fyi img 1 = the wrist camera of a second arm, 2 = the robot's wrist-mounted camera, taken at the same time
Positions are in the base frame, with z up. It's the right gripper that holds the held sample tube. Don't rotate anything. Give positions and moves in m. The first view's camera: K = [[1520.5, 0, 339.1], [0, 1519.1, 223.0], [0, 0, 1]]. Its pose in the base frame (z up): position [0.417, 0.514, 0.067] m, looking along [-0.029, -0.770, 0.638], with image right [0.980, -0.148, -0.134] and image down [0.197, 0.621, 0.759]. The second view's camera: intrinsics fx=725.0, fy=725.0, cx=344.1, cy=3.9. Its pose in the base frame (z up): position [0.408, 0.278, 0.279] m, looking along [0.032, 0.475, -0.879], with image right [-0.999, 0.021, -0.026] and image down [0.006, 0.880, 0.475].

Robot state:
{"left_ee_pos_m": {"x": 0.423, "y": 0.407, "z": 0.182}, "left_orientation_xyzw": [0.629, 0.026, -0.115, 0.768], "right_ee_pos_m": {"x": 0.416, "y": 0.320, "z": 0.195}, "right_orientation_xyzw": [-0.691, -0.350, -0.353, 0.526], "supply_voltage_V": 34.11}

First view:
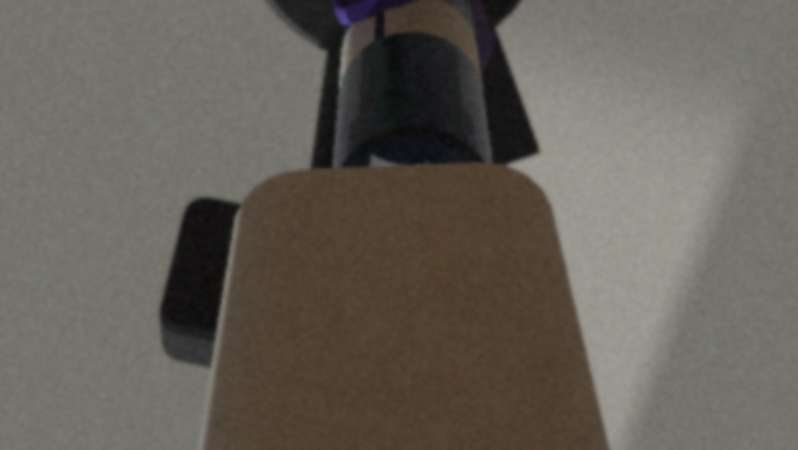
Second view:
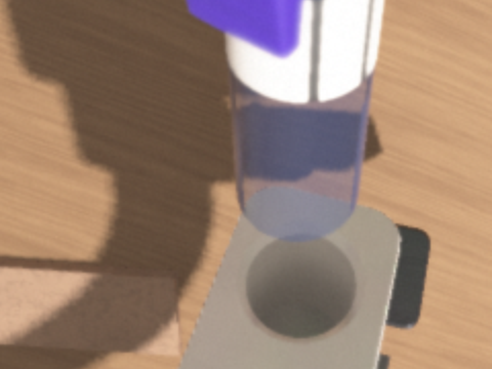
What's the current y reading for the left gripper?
0.407 m
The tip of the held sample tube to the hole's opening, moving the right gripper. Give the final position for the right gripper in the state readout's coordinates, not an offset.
{"x": 0.417, "y": 0.347, "z": 0.190}
